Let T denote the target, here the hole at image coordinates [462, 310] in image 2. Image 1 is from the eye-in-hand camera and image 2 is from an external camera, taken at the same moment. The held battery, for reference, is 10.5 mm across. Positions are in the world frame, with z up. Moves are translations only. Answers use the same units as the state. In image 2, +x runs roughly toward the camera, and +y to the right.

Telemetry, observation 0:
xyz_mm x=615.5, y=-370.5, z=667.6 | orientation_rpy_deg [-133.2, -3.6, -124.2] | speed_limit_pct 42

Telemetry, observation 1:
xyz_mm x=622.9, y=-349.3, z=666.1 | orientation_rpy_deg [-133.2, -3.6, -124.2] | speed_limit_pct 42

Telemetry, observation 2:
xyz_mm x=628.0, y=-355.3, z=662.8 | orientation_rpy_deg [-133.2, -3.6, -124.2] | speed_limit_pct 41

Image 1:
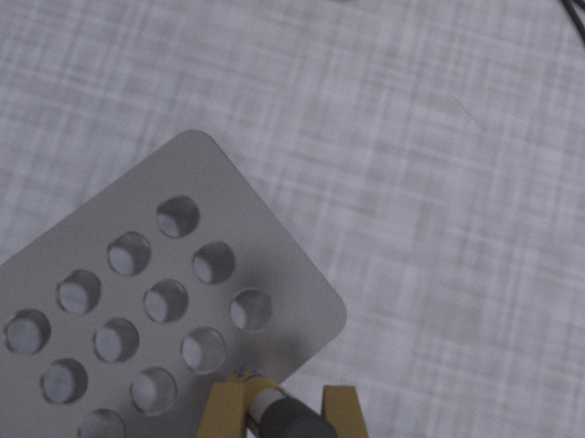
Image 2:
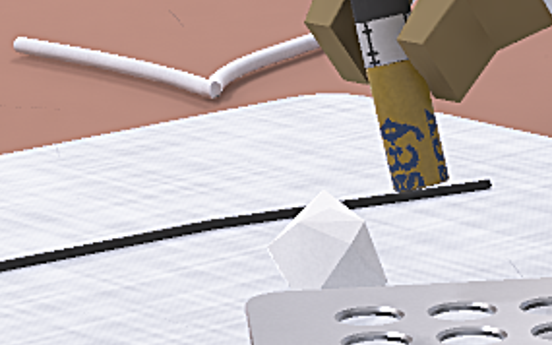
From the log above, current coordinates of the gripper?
x=628.0, y=-355.3, z=662.8
